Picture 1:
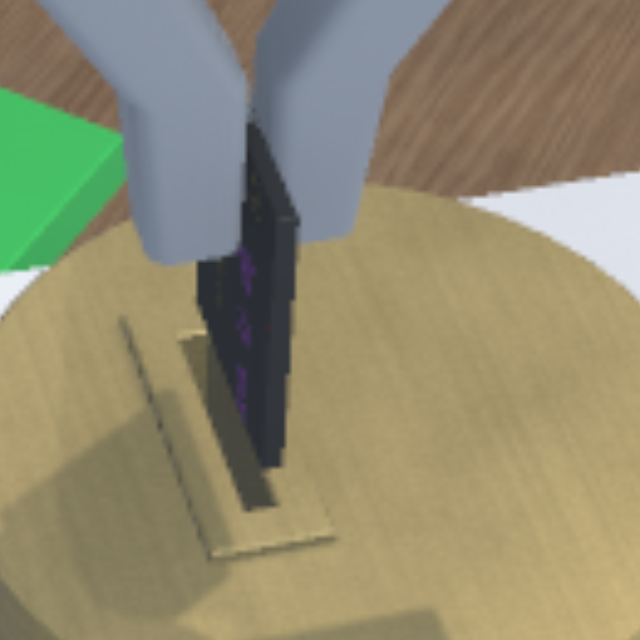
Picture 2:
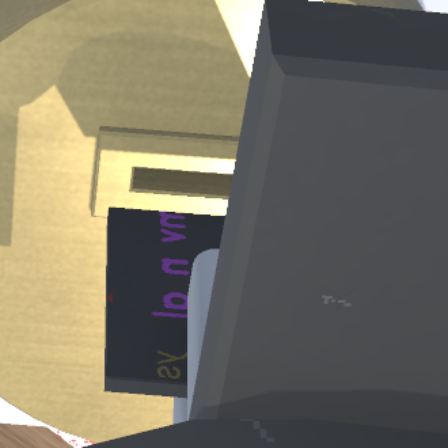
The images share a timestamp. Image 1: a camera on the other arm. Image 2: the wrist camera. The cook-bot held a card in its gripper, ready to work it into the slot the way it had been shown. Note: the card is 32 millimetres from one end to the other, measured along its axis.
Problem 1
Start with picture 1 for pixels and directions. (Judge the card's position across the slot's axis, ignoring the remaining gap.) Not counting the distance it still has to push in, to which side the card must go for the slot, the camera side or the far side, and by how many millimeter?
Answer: To the far side, 4 mm.
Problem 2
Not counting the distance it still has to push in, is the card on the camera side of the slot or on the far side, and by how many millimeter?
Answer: On the camera side, 4 mm.
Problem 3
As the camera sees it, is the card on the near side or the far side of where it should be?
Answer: the near side
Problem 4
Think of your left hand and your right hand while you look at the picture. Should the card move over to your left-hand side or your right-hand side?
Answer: It should move over to the left-hand side.
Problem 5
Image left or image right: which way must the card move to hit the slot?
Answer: Image left
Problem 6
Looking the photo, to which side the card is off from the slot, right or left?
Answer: Right
